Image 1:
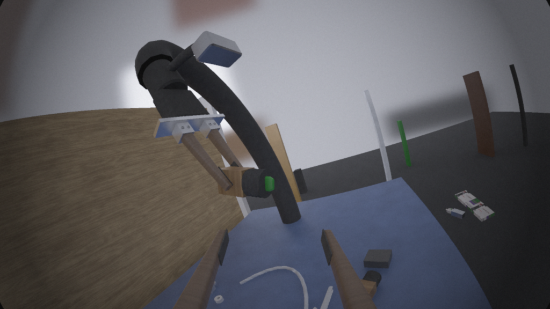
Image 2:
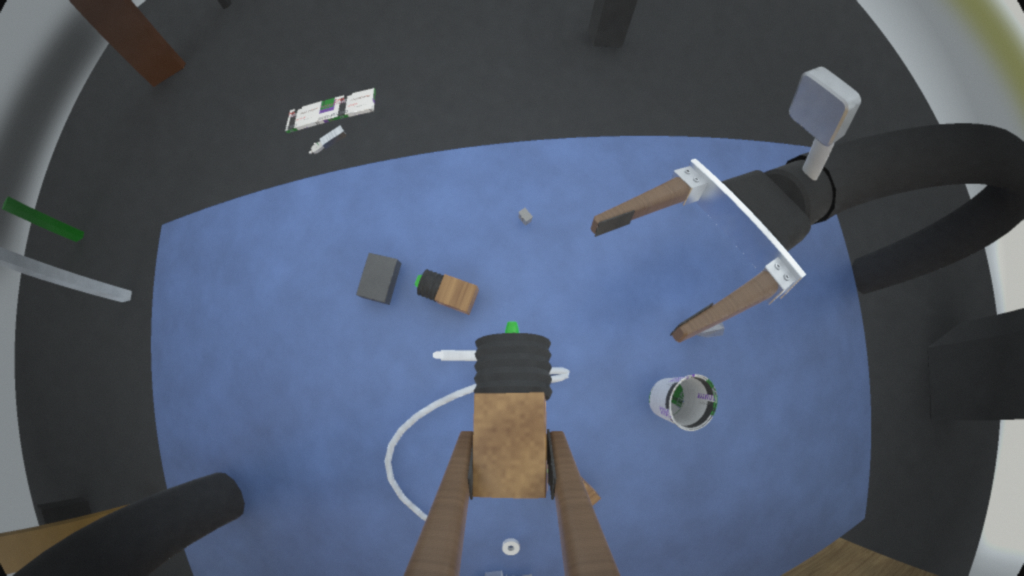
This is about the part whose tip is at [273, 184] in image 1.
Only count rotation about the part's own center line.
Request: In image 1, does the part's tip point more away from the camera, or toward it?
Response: Toward
